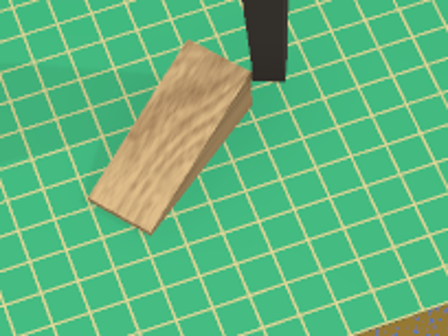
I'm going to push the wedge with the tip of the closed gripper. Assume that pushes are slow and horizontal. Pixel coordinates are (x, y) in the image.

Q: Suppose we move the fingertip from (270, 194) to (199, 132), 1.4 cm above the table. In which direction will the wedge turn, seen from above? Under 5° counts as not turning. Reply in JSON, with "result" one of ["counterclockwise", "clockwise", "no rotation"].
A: {"result": "no rotation"}
